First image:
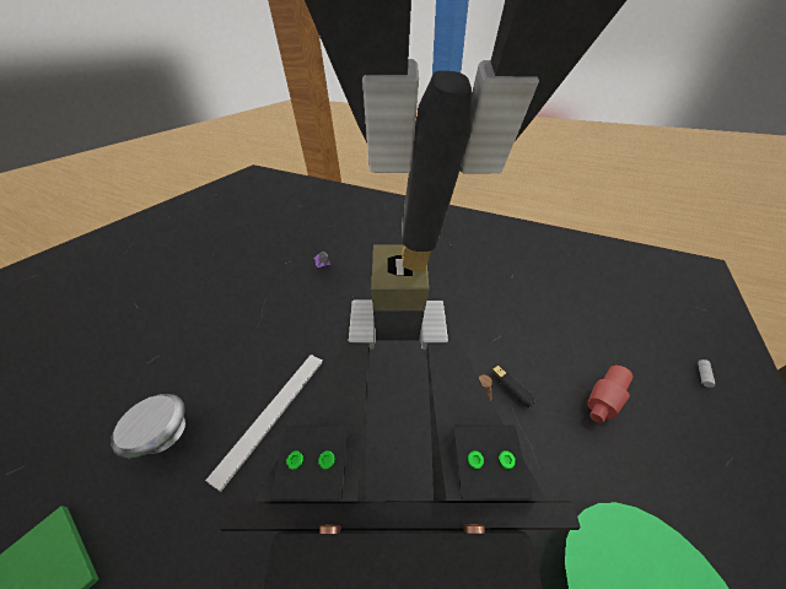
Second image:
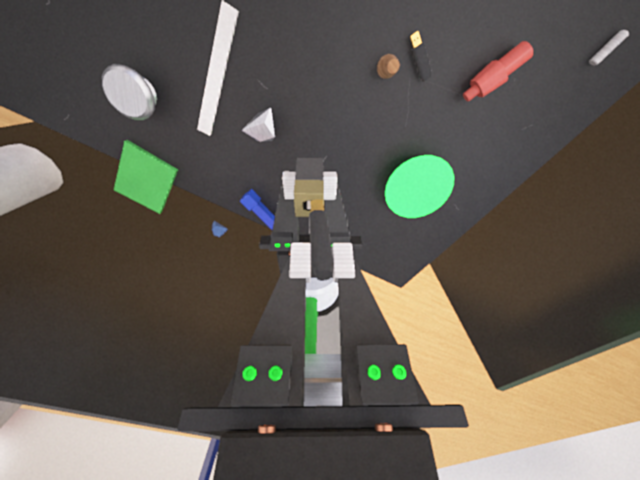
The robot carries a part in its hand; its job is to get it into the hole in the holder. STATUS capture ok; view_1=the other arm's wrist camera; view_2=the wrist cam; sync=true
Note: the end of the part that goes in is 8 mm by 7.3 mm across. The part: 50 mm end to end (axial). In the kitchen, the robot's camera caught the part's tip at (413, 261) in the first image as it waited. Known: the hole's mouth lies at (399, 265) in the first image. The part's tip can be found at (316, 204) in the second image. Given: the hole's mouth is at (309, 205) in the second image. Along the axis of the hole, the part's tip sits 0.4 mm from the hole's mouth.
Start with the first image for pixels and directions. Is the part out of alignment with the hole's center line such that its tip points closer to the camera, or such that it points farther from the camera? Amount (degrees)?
0°
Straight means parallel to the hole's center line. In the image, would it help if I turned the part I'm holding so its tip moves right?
Yes
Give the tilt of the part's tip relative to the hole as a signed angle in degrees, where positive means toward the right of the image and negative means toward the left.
-4°
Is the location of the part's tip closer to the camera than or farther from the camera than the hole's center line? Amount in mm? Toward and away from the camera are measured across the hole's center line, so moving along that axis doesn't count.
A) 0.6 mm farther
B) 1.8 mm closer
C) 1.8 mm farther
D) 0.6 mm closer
C
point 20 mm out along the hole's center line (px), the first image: (402, 216)
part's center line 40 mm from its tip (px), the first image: (440, 135)
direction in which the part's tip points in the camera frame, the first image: [-0.08, 0.54, 0.83]
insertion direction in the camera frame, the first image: [-0.01, 0.54, 0.84]
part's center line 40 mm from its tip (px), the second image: (322, 258)
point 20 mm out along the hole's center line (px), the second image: (308, 230)
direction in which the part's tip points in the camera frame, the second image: [-0.08, -0.76, 0.64]
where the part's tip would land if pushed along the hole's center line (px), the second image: (316, 204)
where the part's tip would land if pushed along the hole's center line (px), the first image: (413, 261)
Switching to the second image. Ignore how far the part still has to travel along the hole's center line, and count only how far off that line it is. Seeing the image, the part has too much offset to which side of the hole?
The right
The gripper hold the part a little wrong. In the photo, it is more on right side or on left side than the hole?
Right side
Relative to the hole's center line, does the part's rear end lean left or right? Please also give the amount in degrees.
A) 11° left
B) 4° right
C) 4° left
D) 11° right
B
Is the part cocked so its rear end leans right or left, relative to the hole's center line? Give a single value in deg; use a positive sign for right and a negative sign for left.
4
